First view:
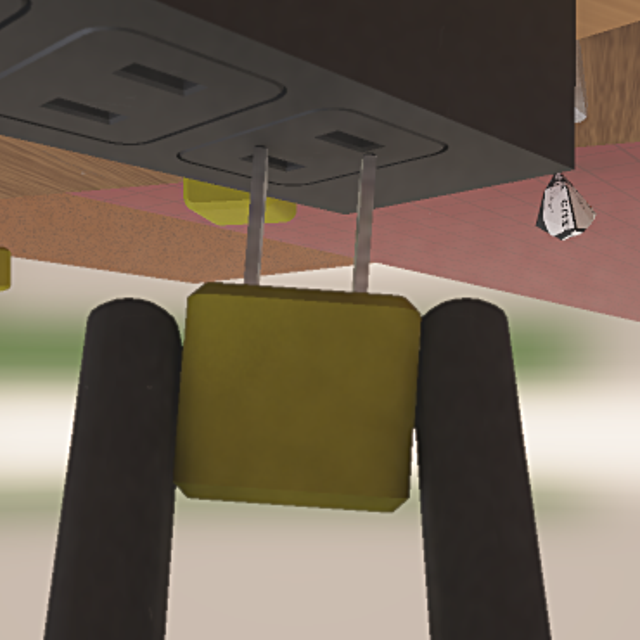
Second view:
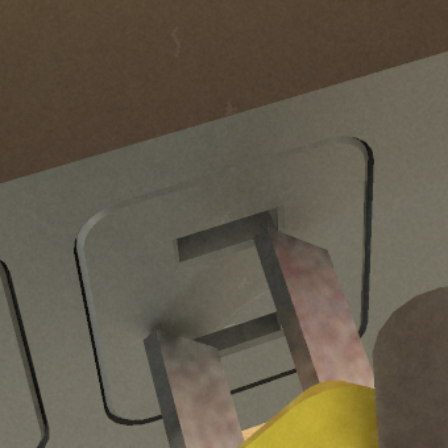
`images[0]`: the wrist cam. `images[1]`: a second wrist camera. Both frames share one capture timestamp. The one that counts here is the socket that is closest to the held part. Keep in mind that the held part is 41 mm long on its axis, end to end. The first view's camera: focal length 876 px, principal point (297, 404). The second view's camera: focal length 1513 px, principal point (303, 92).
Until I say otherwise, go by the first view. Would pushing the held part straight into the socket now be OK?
No. Swing the held part's tail end 4° right and 4° away from the camera, pivoting on its tip. Turn it 44° counterclockwise, as seen from its tail end. Move the held part 0.6 mm left and 1.0 mm away from the camera. Then push it straight in.
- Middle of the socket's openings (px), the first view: (310, 152)
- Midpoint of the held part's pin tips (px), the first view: (314, 157)
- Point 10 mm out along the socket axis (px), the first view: (310, 236)
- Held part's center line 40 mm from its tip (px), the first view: (290, 494)
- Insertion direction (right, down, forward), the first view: [0.00, -1.00, -0.01]
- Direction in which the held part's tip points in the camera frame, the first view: [0.07, -1.00, 0.07]
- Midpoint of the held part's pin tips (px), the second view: (233, 291)
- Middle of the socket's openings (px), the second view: (234, 290)
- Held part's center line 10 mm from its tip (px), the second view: (267, 403)
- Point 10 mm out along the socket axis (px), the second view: (281, 396)
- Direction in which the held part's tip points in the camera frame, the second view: [-0.27, -0.69, 0.67]
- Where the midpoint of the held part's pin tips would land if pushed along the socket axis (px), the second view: (229, 283)
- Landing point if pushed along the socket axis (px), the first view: (314, 150)
